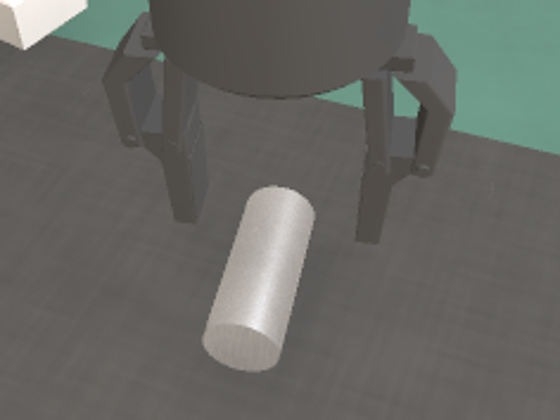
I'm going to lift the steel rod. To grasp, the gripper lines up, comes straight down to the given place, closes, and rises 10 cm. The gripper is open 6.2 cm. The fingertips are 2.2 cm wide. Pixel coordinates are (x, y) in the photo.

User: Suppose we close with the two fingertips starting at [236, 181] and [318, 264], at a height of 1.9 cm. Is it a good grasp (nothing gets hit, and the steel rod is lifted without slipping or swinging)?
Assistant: No
